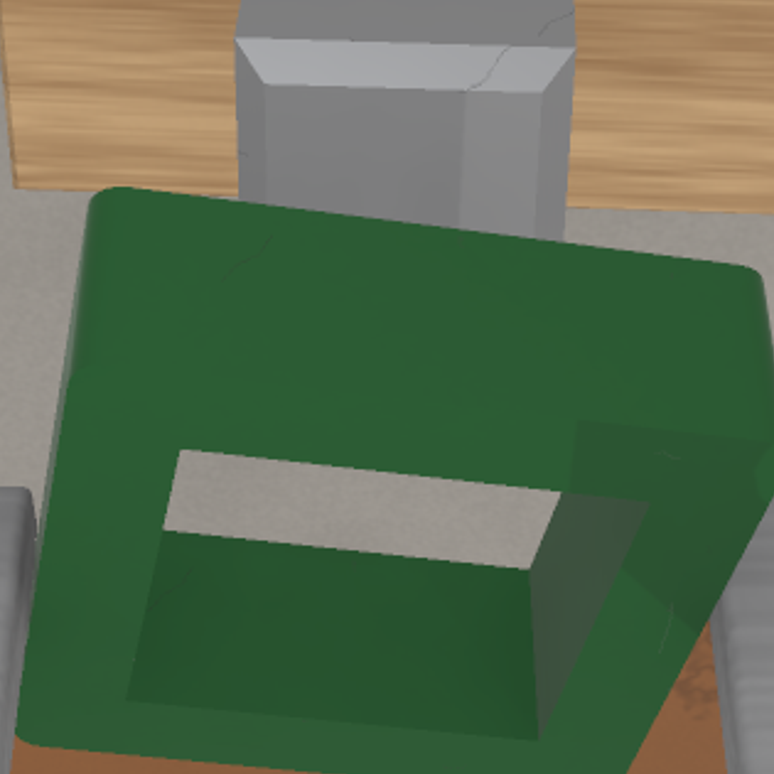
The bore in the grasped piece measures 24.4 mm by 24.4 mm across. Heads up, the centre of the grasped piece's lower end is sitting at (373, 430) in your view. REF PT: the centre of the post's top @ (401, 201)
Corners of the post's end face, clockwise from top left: (264, 84), (541, 92), (529, 312), (269, 303)
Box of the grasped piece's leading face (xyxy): [31, 178, 772, 631]
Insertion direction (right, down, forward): [0.05, -0.56, 0.83]
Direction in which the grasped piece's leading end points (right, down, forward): [0.00, -0.72, 0.69]
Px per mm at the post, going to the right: 16.0
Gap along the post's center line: 1.61 cm
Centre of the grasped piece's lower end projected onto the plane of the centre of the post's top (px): (385, 263)
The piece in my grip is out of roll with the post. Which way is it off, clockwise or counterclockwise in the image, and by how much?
Clockwise, by 11°.
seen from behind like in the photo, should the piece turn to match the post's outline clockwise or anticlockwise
anticlockwise
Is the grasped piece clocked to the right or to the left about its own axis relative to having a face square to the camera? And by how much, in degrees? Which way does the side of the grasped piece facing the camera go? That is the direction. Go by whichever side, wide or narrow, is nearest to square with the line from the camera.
11° right
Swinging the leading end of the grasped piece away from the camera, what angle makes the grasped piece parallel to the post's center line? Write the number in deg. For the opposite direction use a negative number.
+12
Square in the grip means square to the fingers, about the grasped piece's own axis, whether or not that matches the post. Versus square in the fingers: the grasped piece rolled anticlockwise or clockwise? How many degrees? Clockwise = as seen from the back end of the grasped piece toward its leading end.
11° clockwise
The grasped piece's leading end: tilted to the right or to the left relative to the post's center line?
Left
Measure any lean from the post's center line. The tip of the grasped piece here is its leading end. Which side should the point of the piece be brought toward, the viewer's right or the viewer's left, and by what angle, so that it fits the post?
The viewer's right, 3°
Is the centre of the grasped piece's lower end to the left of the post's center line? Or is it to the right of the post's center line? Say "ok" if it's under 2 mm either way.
ok
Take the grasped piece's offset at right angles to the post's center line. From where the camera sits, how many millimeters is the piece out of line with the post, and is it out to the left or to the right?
0.7 mm, to the left
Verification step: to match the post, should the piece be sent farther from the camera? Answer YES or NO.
NO
